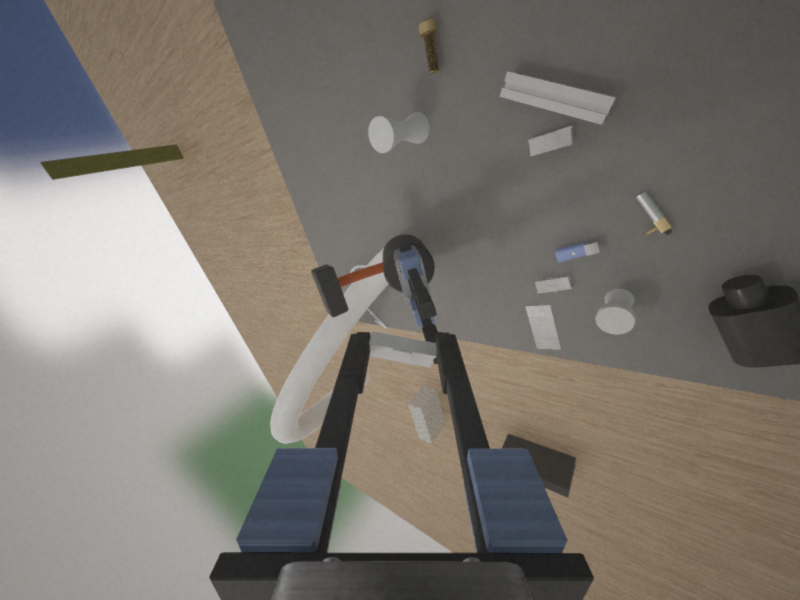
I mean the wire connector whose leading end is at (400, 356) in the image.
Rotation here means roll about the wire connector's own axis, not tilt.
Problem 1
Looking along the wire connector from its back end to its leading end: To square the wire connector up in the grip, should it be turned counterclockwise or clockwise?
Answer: counterclockwise

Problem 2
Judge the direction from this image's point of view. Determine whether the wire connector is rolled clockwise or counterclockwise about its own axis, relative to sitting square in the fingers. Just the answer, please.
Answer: clockwise

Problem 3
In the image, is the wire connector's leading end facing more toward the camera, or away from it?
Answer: away
